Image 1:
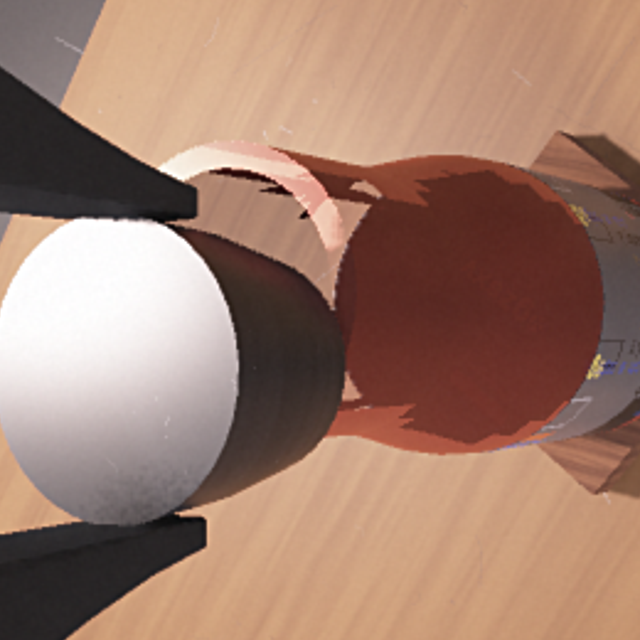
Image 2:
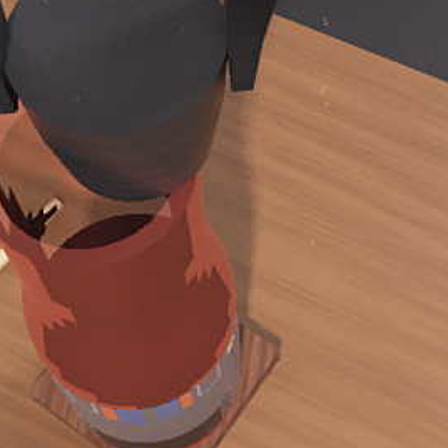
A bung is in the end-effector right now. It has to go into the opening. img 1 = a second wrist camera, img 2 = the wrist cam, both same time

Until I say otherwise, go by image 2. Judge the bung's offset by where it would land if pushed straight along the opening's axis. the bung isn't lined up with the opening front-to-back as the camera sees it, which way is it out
back, away from the camera
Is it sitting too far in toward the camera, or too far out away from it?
Too far out away from it
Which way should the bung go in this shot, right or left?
It should go left.
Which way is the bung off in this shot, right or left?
It's off to the right.
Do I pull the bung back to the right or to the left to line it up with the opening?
left
